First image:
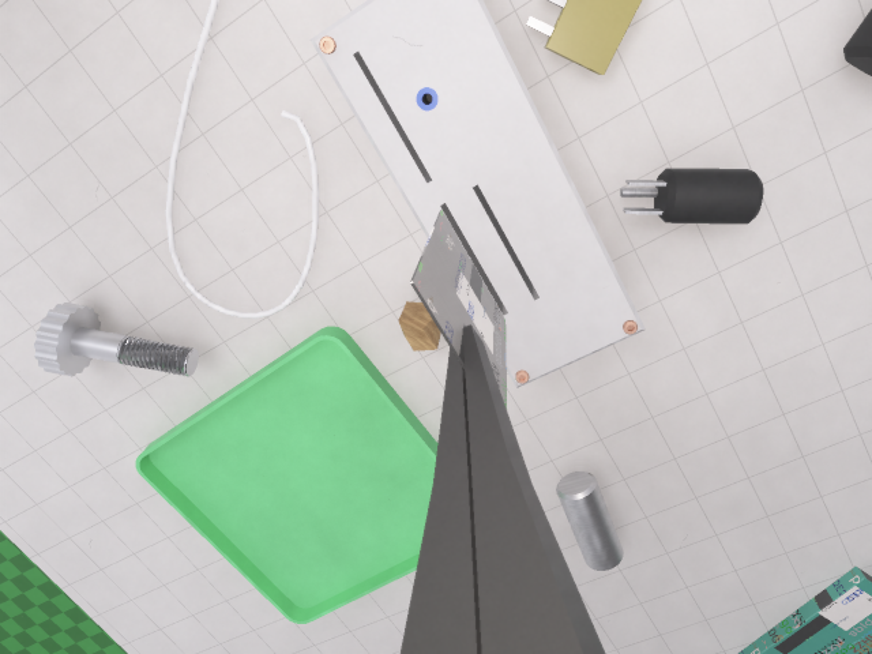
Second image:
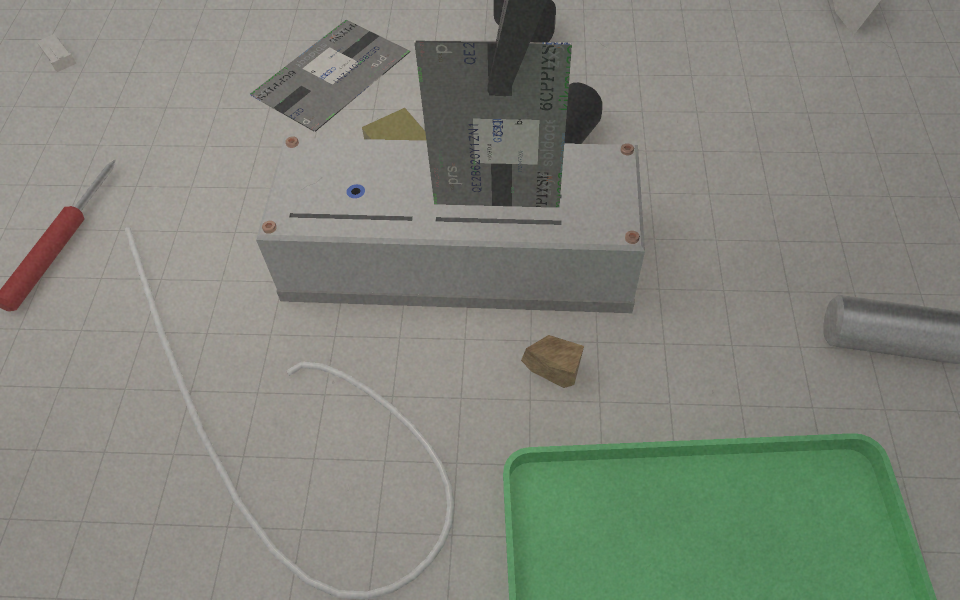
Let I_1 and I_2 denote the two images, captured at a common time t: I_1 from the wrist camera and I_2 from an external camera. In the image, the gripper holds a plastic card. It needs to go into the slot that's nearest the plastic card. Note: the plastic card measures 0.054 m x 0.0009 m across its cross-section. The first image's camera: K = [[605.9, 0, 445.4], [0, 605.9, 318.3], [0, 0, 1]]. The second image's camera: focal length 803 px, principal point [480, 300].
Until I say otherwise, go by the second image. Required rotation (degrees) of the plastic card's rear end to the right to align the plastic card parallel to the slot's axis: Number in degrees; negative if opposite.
0

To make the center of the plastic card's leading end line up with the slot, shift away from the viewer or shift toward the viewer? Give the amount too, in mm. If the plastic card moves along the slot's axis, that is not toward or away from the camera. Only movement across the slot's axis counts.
0.1 mm toward

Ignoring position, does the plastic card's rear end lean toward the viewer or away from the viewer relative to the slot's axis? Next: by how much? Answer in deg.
1° toward
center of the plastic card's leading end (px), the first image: [473, 267]
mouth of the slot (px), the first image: [475, 261]
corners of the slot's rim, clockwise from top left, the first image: [440, 205], [445, 202], [508, 313], [503, 315]
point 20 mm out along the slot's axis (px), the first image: [473, 276]
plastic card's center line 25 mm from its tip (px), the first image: [471, 287]
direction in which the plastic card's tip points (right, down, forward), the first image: [0.08, -0.39, 0.92]
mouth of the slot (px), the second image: [498, 221]
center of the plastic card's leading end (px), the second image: [496, 205]
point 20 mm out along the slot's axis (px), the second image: [497, 190]
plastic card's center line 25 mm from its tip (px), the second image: [495, 165]
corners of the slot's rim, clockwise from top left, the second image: [436, 217], [561, 220], [561, 224], [435, 221]
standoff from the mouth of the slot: 10.3 mm
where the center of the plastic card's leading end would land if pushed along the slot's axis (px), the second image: [496, 220]
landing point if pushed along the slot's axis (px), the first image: [474, 259]

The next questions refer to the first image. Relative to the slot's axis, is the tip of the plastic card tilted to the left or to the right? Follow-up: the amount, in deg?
0°
